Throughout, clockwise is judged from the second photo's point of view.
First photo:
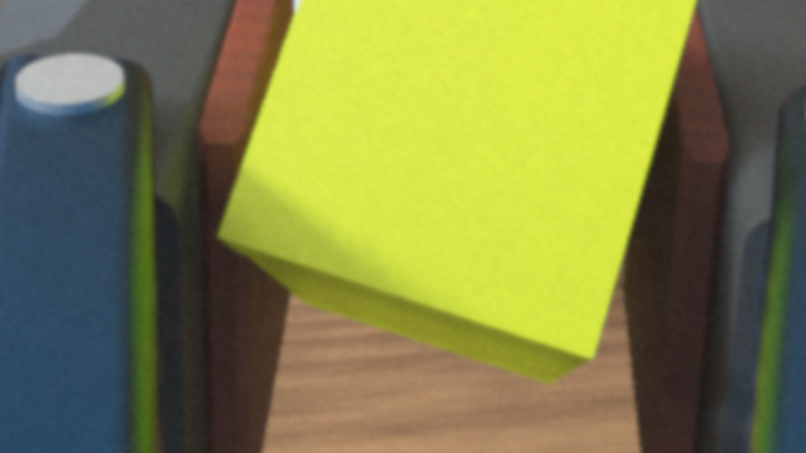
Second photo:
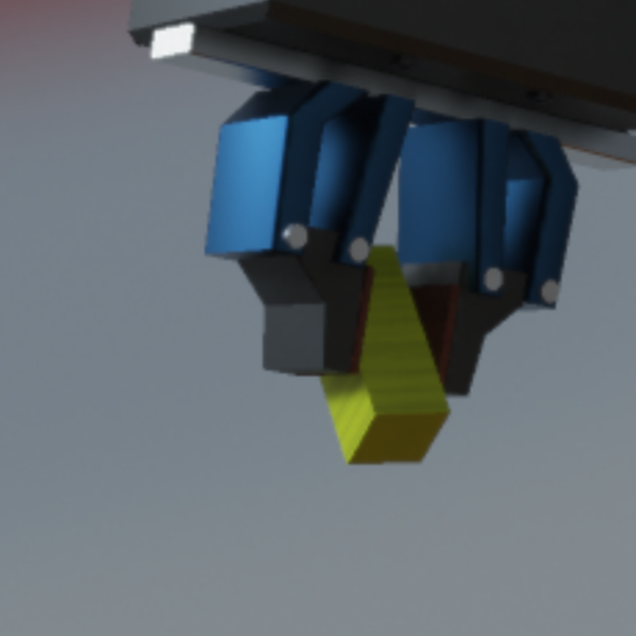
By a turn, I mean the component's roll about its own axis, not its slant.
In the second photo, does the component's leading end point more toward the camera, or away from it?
toward

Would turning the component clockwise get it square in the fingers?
yes

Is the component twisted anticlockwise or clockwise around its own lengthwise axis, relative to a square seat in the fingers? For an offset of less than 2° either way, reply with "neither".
anticlockwise
